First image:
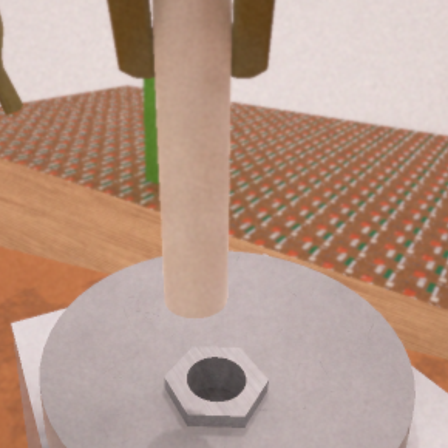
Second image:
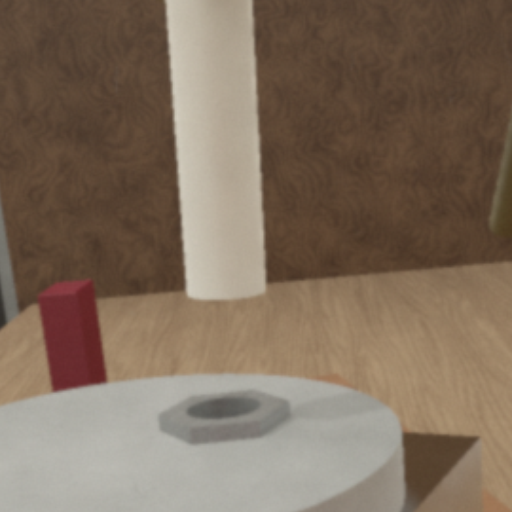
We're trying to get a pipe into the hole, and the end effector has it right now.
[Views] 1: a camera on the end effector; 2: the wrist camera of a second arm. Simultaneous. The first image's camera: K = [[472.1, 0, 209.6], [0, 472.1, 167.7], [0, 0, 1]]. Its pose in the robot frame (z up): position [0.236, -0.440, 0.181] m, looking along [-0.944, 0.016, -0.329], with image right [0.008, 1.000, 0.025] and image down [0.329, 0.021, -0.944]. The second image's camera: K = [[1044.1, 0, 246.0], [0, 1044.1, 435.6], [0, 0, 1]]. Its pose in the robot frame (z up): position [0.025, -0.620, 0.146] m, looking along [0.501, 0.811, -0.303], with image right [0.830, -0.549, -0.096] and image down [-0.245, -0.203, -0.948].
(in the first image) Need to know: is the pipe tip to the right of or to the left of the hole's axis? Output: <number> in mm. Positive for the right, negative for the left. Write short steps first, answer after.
Leading end at [196, 297], hole at [216, 378]
Gap along the axis ≈ 25.4 mm
Pushed straight in, it lands at [194, 378]
Its miss has a component of 21.9 px to the left
Scale that way ≈ 3.7 px/mm
Offset = 21.9 / 3.7 = 5.9 mm
=> -5.9

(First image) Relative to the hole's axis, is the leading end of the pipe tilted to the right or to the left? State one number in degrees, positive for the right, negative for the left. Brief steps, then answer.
Leading end at [196, 297]
50 mm back along its center line: [193, 103]
If it were straight, that would be at [199, 101]
The difference has a component of 5.7 px to the left
At about 4.63 px/mm, that's 5.7 / 4.63 = 1.2 mm
Its upper end leans asin(1.2 / 50) = 1° that way, so its leading end points to the right
=> +1

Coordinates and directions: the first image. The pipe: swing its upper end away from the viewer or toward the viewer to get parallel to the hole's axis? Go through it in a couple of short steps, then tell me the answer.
If it were straight, the pipe would be seen about 55° from end-on
It's seen about 53° from end-on
Its upper end leans 55 - 53 = 2° toward the viewer, so its leading end points away from the viewer
=> Away
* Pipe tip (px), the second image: [226, 292]
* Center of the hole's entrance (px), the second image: [223, 407]
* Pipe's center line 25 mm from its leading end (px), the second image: [219, 164]
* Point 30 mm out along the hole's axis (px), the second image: [208, 267]
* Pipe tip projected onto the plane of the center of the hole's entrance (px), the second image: [239, 412]
